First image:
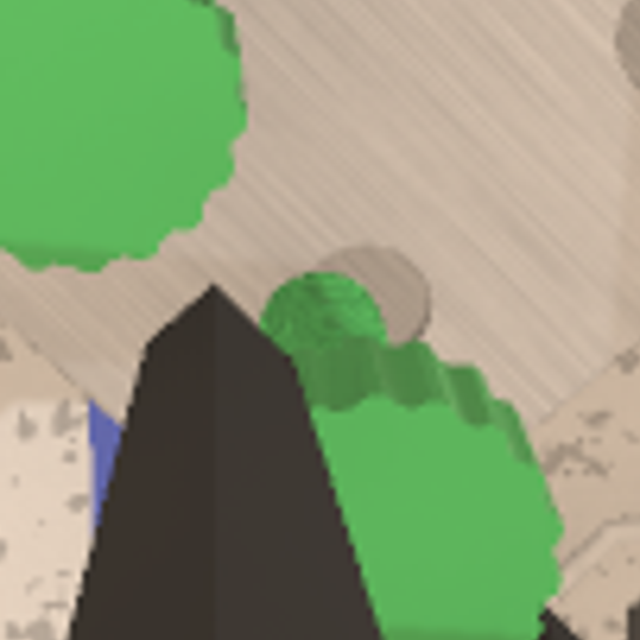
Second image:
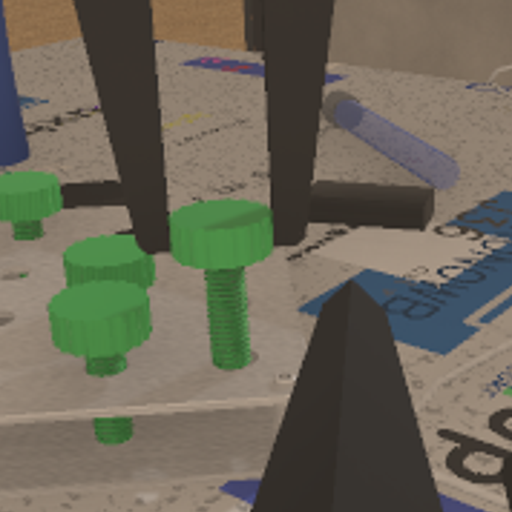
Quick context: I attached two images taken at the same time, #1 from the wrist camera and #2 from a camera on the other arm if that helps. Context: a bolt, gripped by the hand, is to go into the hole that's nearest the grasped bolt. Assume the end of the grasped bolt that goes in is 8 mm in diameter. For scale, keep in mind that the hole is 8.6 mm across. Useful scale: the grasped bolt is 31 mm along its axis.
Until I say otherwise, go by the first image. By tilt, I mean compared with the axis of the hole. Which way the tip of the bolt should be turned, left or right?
It should be turned to the right.
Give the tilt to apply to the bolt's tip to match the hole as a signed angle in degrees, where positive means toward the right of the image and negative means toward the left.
+2°
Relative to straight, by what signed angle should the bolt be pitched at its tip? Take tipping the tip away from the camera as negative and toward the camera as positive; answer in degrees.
+2°
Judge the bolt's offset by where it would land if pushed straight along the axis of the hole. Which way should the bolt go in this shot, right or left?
It should go right.
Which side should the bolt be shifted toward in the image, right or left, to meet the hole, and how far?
Right, 2.9 mm
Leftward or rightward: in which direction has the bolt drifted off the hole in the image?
Leftward
